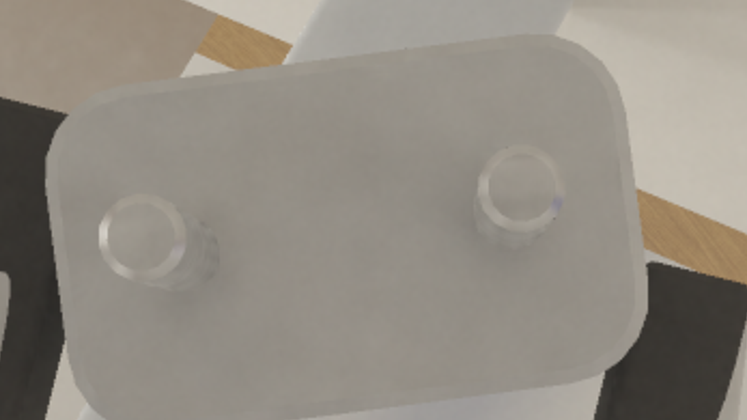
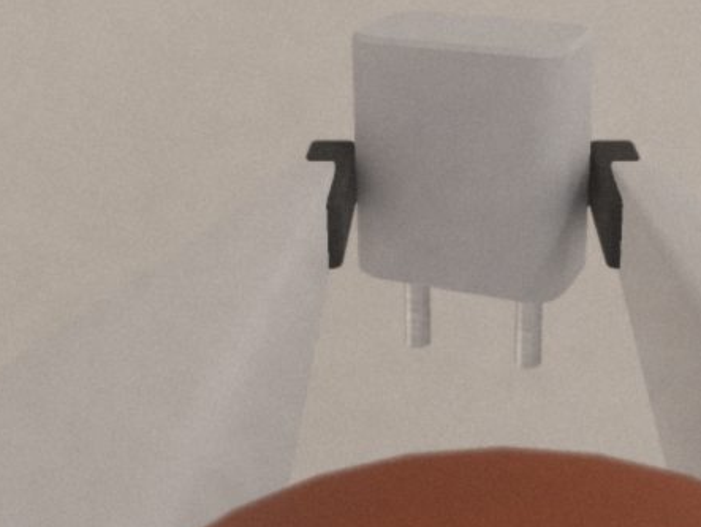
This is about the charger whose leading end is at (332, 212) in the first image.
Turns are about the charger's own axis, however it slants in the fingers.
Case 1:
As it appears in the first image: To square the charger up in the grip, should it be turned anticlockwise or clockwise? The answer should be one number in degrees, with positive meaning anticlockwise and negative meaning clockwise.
-21

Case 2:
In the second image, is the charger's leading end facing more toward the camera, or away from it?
Away
